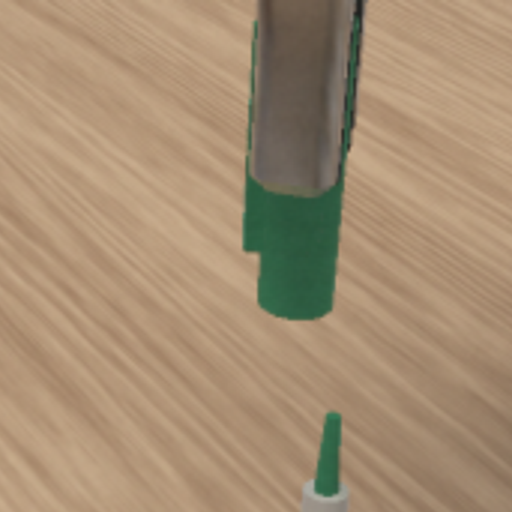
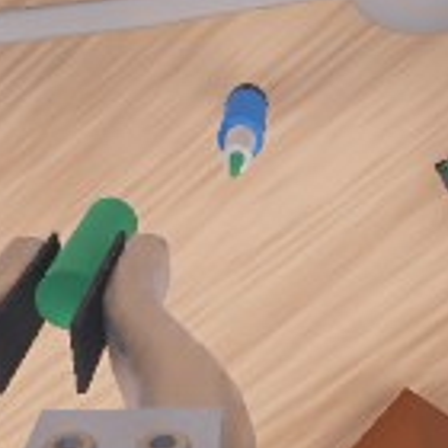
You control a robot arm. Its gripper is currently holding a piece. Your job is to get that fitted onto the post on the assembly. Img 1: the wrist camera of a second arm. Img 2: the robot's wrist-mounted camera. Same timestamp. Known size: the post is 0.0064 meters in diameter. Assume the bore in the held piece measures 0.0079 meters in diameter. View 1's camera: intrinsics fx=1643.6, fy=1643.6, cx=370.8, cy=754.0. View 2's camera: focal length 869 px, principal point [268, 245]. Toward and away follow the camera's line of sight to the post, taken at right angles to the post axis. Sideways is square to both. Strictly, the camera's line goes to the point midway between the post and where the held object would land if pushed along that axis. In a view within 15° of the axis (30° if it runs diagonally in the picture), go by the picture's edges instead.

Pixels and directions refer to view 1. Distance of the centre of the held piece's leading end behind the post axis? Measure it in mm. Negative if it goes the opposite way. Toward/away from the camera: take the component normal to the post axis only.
24.1

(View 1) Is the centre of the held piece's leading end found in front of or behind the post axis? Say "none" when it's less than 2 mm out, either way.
behind

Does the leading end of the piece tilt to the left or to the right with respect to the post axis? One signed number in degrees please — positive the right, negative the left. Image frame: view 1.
0
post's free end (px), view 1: [333, 415]
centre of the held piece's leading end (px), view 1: [295, 305]
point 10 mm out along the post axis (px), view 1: [340, 338]
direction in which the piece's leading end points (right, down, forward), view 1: [-0.10, 0.77, 0.63]
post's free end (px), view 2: [233, 173]
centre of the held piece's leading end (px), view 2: [112, 221]
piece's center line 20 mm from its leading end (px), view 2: [89, 261]
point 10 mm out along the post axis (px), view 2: [230, 189]
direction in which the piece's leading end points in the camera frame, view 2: [0.02, -0.36, 0.93]
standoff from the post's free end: 2.8 mm
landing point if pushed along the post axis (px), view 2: [114, 216]
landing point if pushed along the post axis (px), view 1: [293, 325]

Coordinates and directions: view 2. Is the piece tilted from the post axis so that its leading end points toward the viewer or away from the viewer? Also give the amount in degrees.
0°

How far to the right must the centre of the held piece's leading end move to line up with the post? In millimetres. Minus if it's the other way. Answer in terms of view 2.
18.0
